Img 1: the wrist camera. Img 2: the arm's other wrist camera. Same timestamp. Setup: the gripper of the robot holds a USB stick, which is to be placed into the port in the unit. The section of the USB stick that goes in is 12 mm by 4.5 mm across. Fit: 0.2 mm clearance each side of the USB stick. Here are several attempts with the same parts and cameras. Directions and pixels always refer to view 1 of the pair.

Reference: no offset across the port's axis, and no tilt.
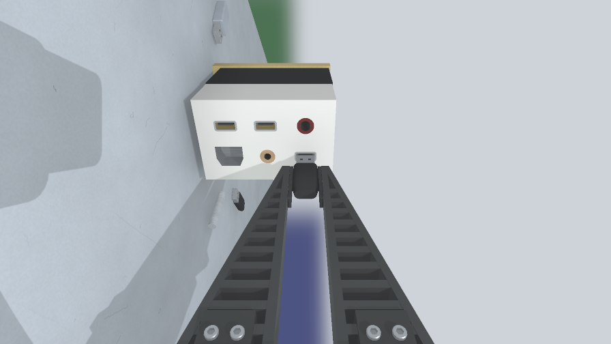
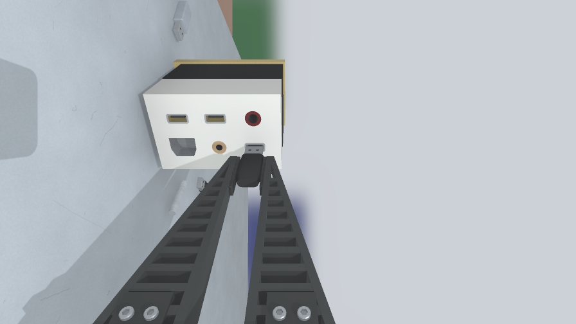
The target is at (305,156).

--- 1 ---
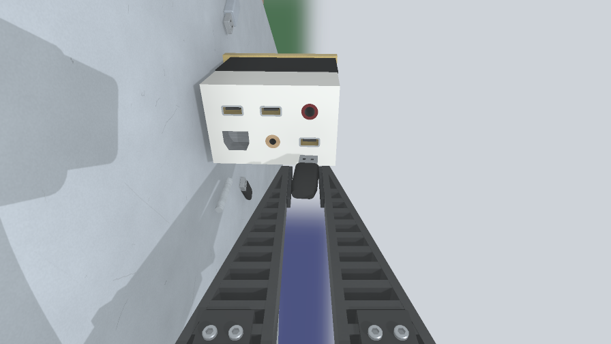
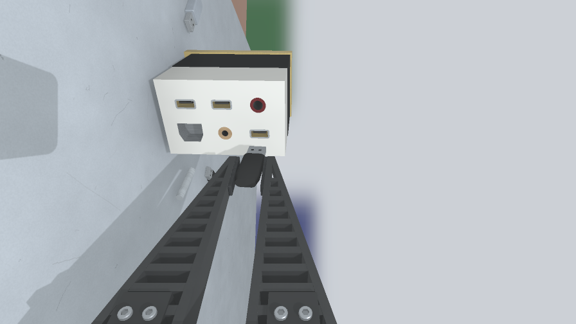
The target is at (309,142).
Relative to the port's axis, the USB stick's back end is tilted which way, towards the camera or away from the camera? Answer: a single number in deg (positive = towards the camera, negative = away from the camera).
0
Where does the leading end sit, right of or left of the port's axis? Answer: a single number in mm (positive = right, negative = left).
+0.4
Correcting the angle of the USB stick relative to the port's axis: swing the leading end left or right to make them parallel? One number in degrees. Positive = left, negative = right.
+2
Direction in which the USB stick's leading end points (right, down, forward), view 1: [0.09, -0.52, 0.85]

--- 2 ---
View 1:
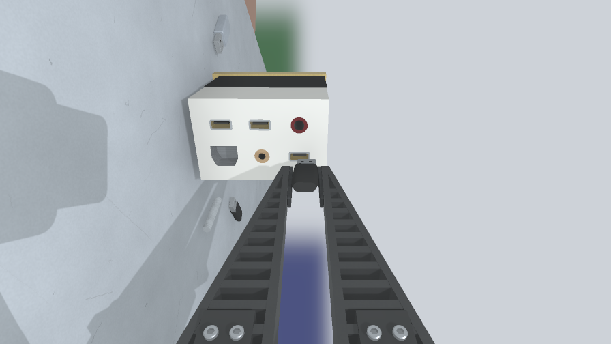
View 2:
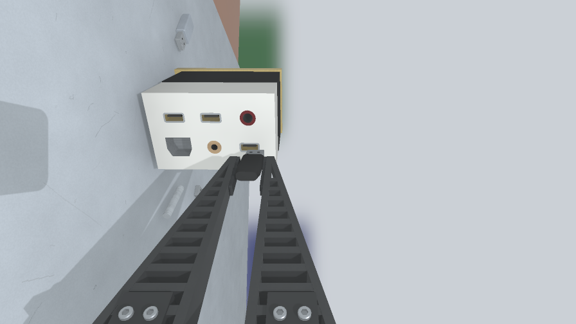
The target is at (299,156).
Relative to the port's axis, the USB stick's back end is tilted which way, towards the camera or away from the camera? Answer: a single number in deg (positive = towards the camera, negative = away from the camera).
+5
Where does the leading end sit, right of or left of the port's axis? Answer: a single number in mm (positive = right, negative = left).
+5.1
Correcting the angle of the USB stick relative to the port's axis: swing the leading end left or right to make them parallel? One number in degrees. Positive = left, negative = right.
+1
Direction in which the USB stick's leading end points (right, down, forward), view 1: [0.03, -0.36, 0.93]

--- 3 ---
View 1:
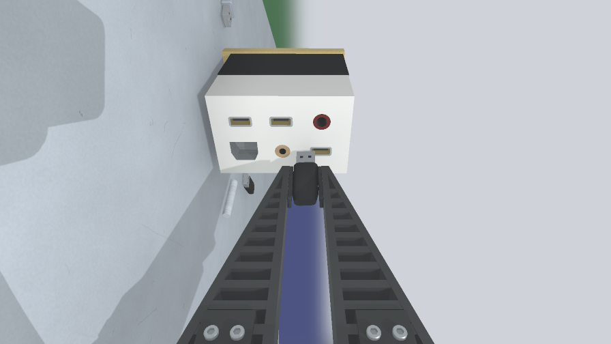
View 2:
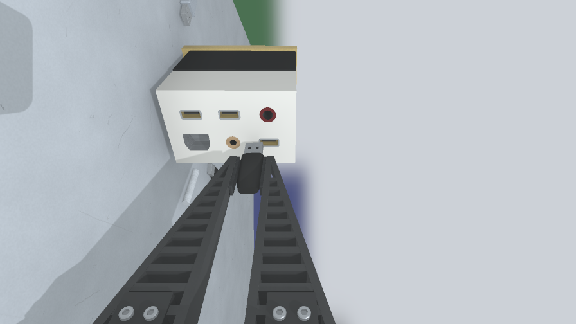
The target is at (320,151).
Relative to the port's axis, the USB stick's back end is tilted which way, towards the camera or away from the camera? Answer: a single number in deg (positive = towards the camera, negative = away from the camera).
-7
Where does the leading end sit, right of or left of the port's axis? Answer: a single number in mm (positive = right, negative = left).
-9.9
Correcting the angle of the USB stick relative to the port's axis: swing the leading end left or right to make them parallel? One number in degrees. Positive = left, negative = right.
+1
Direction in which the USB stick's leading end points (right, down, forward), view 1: [0.01, -0.70, 0.72]

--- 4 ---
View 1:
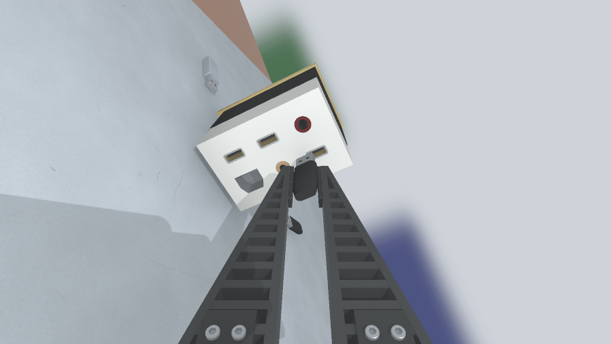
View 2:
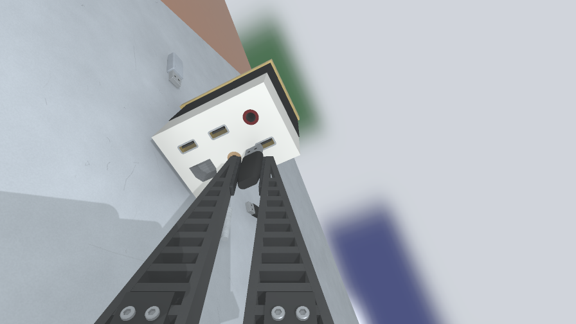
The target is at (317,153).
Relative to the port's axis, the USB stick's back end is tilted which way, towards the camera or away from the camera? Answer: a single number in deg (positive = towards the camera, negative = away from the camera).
-5
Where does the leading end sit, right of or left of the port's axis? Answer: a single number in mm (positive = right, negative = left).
-7.9
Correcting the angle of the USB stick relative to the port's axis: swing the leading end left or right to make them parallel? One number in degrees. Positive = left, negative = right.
0
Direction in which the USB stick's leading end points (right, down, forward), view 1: [0.00, -0.52, 0.85]
